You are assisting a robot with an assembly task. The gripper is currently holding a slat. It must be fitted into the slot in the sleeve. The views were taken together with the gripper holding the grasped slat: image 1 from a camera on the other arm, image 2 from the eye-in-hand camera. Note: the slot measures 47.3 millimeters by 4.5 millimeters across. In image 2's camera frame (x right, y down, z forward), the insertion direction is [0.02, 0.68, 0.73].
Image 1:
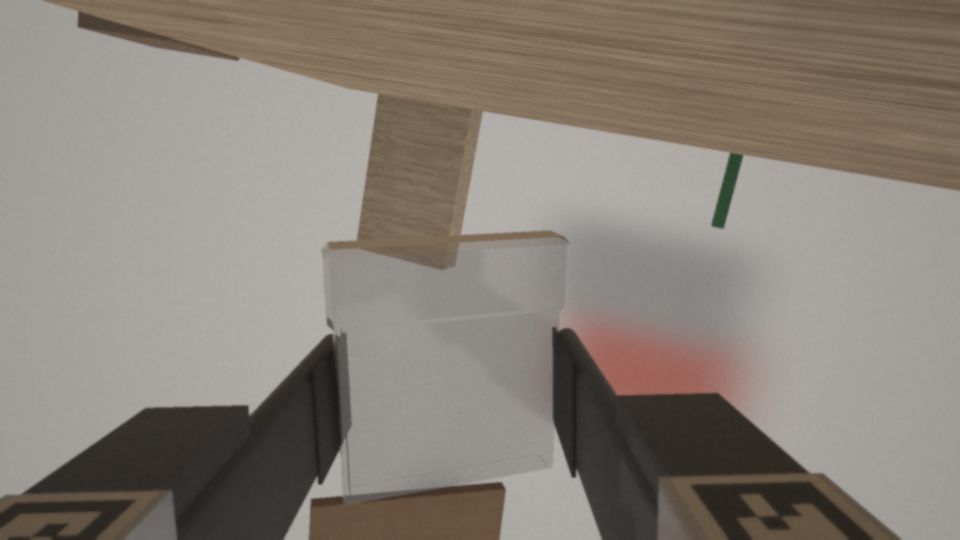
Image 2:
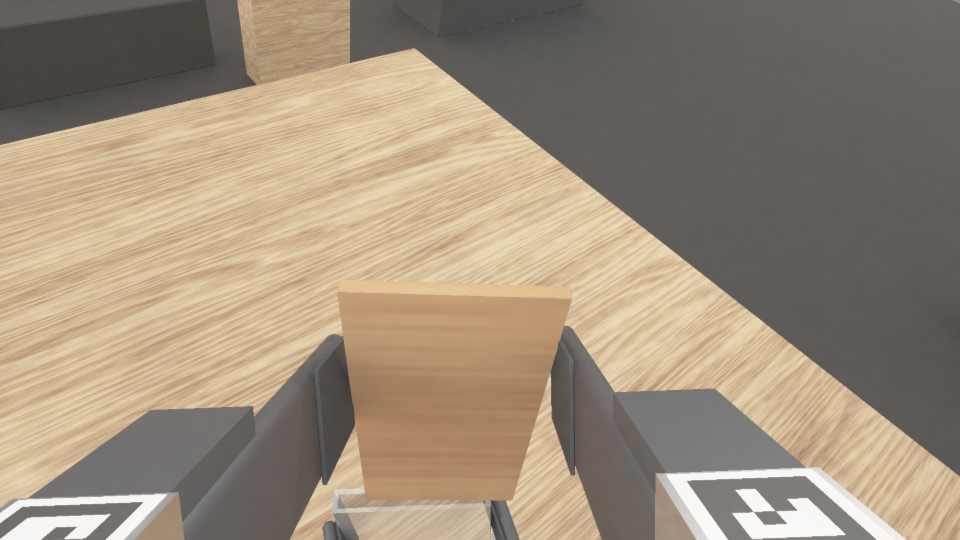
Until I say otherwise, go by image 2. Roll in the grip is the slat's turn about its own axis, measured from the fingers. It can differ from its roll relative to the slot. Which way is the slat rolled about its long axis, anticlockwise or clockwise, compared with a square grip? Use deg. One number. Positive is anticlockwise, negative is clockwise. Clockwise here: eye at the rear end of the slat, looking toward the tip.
0
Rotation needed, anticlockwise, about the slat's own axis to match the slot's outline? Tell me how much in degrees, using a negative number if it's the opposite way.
0
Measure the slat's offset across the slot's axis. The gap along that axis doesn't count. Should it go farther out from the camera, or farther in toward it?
Farther out from the camera, 2.6 mm.
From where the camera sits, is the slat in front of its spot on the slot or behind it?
in front
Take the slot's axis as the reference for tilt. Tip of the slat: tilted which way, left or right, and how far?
6° to the left
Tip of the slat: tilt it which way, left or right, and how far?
6° to the right
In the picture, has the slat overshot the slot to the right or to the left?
It has overshot to the right.
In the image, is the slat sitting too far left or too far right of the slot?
Right
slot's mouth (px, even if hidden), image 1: [450, 476]
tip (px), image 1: [412, 493]
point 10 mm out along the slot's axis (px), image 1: [450, 512]
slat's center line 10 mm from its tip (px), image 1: [409, 530]
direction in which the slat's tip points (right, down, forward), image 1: [0.11, -0.97, -0.22]
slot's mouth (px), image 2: [411, 498]
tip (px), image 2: [440, 495]
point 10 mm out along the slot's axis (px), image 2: [408, 485]
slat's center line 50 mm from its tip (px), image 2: [446, 415]
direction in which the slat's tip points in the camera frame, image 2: [-0.08, 0.68, 0.73]
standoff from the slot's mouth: 2.4 mm
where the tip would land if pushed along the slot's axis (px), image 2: [440, 498]
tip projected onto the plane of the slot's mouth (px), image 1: [412, 484]
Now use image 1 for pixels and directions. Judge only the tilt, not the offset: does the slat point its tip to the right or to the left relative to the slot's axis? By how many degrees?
right, 6 deg
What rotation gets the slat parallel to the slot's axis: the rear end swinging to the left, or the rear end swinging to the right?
right
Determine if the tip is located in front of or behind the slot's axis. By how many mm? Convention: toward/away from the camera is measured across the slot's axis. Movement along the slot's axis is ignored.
in front, 2.5 mm
